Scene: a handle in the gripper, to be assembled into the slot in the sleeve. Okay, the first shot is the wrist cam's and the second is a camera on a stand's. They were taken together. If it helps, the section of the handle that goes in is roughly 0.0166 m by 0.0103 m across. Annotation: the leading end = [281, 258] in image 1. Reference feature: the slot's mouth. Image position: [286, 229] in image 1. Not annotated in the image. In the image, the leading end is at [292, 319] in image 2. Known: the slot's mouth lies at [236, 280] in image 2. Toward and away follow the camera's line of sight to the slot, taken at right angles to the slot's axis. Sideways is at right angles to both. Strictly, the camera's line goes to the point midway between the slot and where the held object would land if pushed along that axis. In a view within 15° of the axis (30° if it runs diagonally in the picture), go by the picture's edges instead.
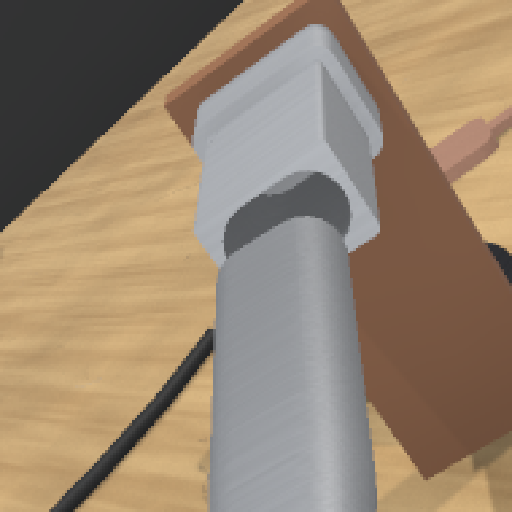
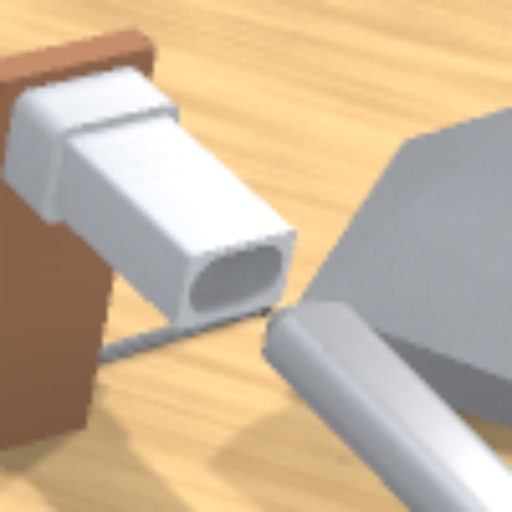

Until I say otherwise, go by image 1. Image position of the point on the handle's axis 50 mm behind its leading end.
[290, 475]
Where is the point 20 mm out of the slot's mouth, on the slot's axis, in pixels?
[286, 290]
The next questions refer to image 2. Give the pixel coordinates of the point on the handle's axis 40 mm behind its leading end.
[444, 474]
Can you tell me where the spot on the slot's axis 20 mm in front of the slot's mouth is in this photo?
[310, 348]
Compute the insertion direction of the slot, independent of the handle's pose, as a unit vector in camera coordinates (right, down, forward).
[-0.46, -0.61, 0.64]
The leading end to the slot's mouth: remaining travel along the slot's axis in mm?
14.2 mm
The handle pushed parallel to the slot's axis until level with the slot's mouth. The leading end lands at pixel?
[240, 271]
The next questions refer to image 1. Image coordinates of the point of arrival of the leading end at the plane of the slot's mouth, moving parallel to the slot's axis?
[282, 217]
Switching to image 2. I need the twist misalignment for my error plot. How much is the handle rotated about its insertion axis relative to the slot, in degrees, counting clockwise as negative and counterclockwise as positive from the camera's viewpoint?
-2°
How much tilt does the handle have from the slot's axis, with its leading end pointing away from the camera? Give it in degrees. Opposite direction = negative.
-2
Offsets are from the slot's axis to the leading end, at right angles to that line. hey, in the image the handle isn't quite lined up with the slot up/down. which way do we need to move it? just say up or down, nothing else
down
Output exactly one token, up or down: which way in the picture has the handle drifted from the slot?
up
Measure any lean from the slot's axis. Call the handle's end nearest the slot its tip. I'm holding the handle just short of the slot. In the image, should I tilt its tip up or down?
Down
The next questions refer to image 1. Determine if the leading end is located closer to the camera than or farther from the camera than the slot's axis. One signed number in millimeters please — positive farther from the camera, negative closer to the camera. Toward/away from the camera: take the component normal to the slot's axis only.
-1.5
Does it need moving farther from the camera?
Yes.
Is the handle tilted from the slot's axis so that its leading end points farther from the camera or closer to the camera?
closer
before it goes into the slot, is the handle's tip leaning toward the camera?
yes
